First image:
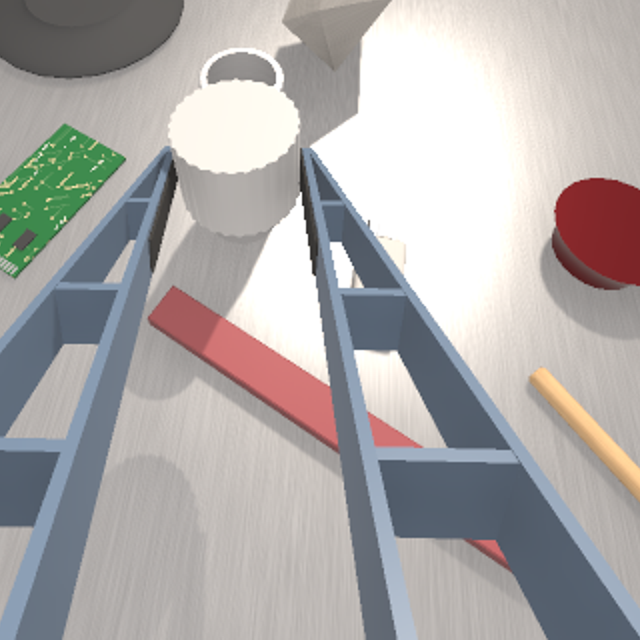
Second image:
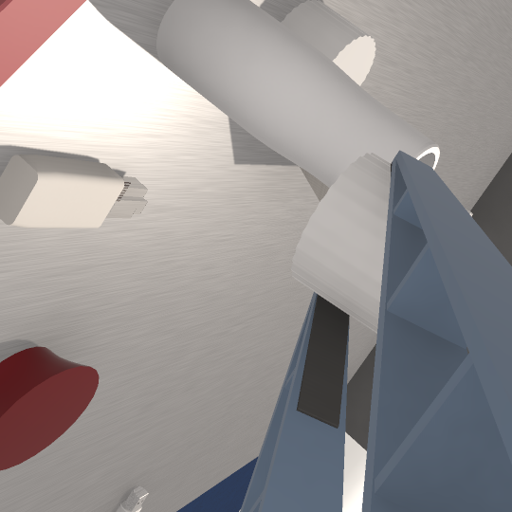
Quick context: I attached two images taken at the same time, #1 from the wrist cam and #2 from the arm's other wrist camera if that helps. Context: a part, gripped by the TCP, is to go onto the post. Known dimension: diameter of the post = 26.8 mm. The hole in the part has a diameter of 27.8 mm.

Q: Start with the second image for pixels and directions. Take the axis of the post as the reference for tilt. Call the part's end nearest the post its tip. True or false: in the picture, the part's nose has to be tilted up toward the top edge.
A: True
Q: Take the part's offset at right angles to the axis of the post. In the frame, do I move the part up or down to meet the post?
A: up
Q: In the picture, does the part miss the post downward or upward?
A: It misses downward in the picture.
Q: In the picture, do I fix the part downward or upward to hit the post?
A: Fix it upward in the picture.
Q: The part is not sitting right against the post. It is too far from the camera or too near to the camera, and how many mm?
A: Too near to the camera, by 39.4 mm.
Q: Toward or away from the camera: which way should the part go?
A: Away from the camera
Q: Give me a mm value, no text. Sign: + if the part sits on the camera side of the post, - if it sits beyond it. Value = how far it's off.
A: 39.4
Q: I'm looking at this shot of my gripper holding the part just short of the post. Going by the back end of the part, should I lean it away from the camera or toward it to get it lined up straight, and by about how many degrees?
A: Toward the camera, 4°
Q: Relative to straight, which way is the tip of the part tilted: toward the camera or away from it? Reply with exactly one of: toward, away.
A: toward
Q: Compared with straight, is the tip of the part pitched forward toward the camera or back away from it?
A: The tip is pitched forward toward the camera.
